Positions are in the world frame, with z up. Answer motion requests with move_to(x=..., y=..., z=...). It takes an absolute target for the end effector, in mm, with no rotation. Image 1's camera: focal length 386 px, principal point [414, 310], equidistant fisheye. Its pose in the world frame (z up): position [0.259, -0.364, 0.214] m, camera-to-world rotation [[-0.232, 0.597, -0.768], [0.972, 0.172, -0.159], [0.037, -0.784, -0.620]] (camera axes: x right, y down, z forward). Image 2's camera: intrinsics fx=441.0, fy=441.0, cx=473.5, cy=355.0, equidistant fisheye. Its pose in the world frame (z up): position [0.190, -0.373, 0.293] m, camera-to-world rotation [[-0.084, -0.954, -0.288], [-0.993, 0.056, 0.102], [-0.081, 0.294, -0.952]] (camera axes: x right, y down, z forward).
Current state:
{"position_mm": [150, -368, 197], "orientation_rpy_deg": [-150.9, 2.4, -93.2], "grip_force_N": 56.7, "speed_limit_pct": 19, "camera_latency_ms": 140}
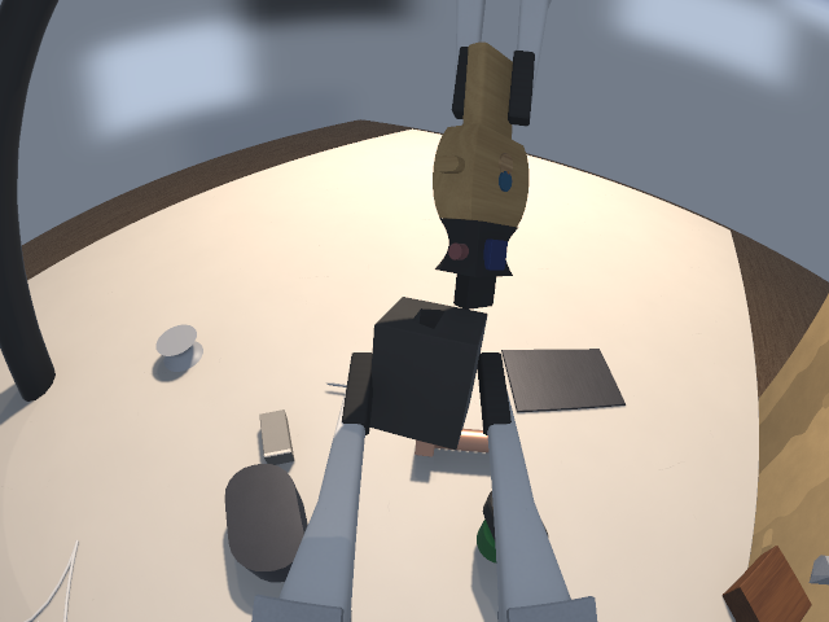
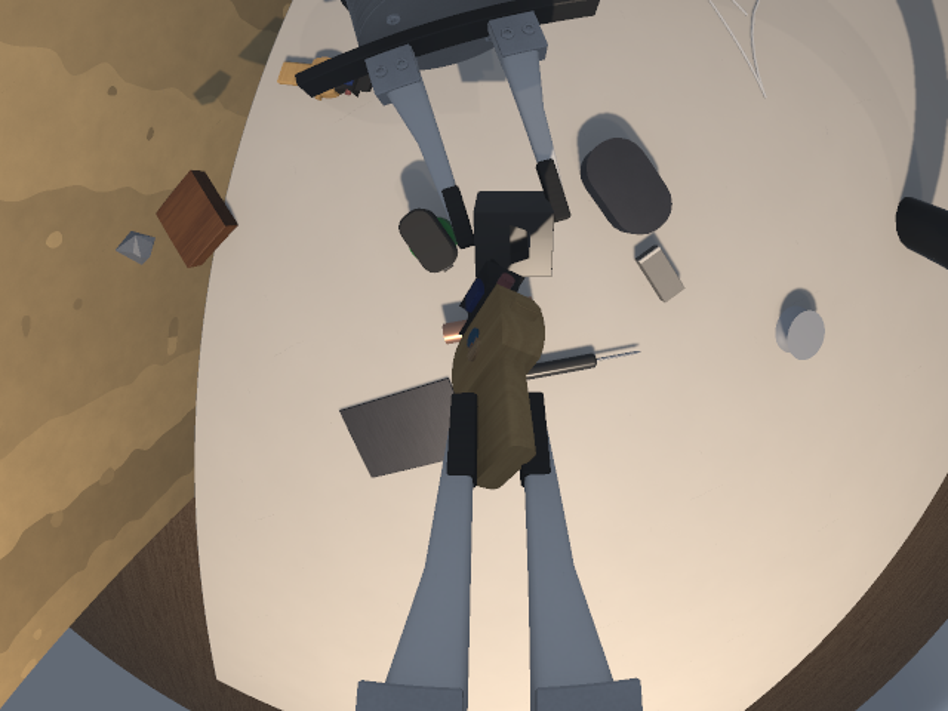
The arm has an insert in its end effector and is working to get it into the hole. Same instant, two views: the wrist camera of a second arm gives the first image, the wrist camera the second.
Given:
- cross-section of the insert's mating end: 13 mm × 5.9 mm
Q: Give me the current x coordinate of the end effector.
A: 150
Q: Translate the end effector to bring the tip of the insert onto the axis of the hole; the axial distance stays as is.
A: move_to(x=159, y=-378, z=200)
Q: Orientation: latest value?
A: [-150.9, 2.4, -93.2]
